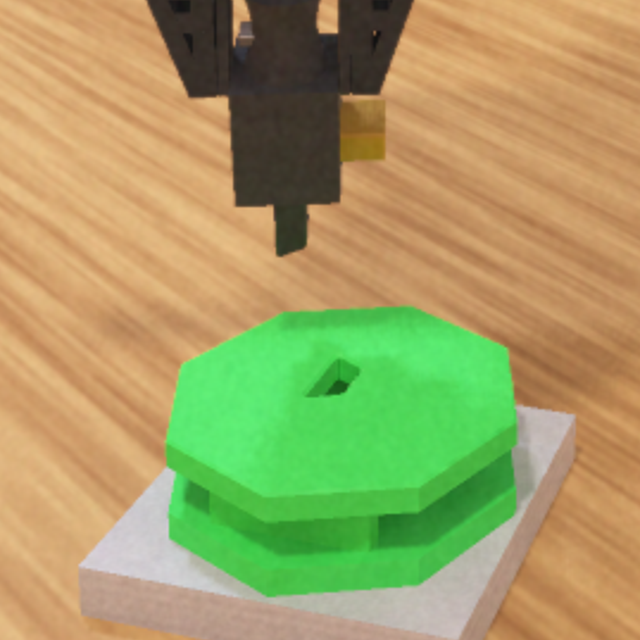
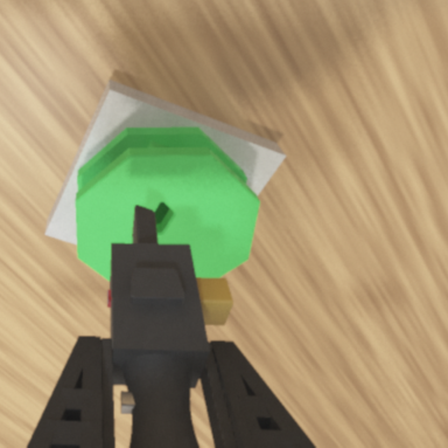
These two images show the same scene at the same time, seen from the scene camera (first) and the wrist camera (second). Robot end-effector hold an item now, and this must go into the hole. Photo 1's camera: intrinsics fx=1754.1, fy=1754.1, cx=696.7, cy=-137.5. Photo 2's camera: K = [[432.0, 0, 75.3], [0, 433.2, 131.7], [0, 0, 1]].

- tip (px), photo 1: [292, 233]
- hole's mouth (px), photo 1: [336, 376]
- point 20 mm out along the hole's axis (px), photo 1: [335, 251]
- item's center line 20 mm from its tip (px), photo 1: [288, 124]
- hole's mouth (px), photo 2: [160, 221]
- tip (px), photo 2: [143, 220]
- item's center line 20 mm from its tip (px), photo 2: [151, 307]
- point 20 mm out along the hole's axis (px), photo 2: [171, 278]
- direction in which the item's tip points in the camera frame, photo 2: [0.04, -0.65, 0.76]
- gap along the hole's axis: 16.2 mm
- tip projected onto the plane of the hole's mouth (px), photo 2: [137, 178]
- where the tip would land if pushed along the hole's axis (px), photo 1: [294, 331]

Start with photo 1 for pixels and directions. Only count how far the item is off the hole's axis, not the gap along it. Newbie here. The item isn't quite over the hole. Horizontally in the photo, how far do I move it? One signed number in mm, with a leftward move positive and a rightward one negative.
-6.0 mm

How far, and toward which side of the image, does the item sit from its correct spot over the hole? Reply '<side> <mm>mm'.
left 6.0mm

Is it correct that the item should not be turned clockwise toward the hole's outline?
No

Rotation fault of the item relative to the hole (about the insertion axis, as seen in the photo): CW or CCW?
CCW

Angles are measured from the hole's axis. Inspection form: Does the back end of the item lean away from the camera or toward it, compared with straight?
The back end leans 13° toward the camera.

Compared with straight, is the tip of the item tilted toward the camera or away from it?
The tip is tilted 13° away from the camera.

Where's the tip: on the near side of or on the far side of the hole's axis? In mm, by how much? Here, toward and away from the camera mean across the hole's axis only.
13.7 mm to the far side

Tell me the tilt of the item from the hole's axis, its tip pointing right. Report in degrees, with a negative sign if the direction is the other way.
1

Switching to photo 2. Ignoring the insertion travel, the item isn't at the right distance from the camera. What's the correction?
Move it farther from the camera.
